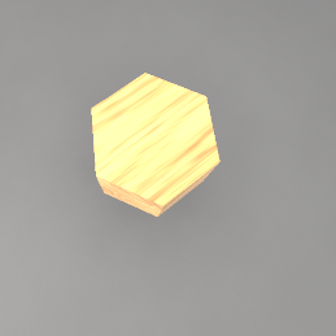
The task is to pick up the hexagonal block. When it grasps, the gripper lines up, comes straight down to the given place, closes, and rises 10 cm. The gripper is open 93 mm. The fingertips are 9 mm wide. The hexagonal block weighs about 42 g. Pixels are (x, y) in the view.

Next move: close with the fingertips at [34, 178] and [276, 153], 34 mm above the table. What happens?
It's held firmly, and lifts cleanly.
